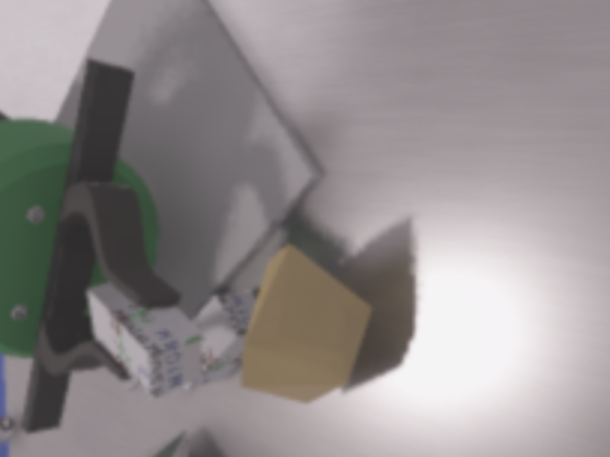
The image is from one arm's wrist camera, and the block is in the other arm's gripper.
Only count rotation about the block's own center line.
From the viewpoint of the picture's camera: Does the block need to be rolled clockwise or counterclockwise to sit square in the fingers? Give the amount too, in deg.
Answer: 20° clockwise

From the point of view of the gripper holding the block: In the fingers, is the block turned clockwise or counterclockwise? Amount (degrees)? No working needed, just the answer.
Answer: 20° clockwise

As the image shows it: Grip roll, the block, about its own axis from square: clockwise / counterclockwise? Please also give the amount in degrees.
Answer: 20° counterclockwise

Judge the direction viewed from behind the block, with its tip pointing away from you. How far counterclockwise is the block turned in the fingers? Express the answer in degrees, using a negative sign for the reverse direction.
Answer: -20
